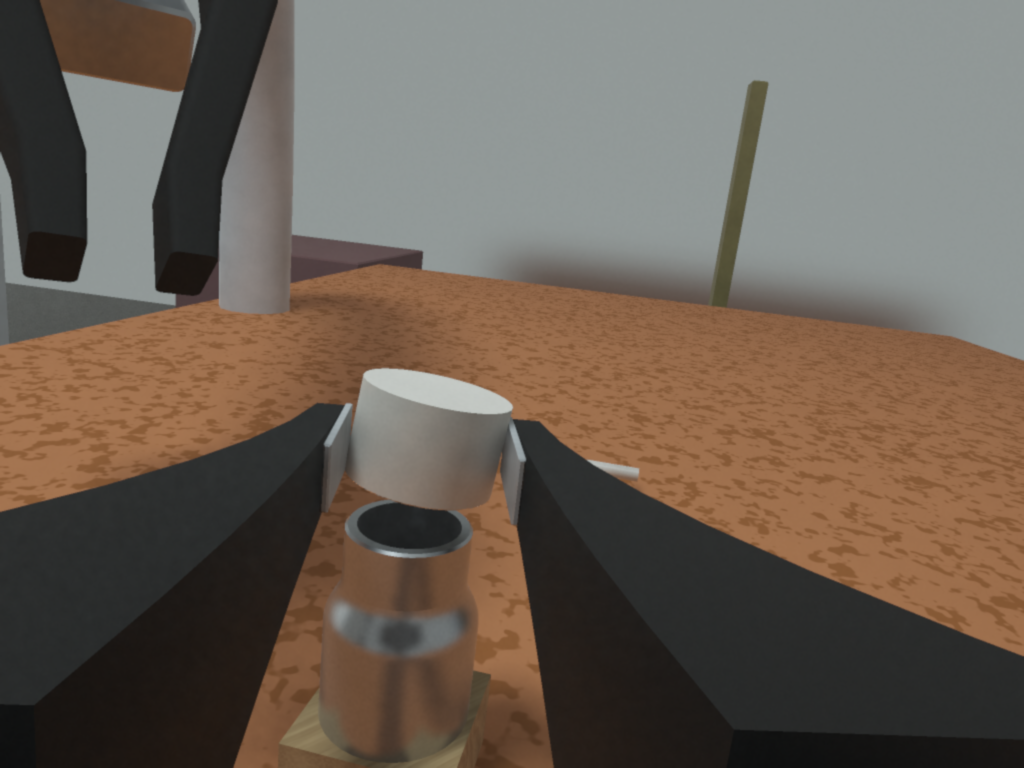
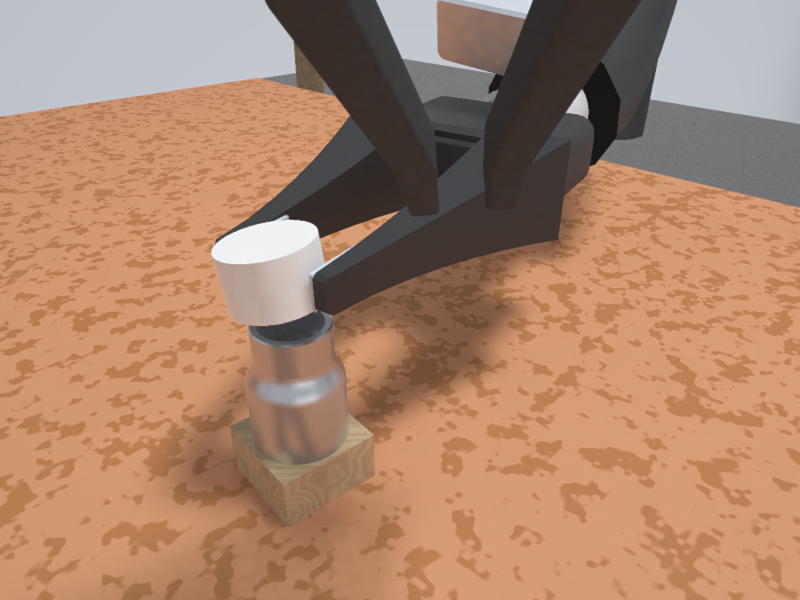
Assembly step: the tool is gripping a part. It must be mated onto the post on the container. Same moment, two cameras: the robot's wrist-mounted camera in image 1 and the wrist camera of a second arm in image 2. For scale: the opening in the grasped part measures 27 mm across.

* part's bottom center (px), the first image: [418, 479]
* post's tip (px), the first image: [410, 524]
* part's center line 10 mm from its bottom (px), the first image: [429, 434]
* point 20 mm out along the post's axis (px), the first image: [417, 433]
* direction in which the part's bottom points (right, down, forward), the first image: [-0.24, 0.96, 0.17]
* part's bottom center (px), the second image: [280, 300]
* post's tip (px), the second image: [290, 322]
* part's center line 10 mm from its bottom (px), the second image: [272, 270]
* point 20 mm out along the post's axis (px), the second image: [285, 265]
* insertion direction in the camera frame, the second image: [0.00, 0.87, 0.50]
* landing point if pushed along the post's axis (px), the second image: [283, 324]
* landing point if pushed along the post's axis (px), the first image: [415, 519]
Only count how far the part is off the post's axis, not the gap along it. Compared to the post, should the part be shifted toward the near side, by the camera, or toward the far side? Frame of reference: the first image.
Toward the near side, 2 mm.
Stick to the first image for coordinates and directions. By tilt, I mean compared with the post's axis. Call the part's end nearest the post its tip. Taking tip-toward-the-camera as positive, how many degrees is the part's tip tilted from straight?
3 degrees
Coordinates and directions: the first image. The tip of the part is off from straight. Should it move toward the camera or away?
away
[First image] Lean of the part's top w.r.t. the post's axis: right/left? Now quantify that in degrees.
8° right
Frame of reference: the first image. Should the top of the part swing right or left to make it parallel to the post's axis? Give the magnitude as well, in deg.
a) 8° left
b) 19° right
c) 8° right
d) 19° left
a
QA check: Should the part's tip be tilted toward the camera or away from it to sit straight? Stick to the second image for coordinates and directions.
The tip should be tilted 3° away from the camera.
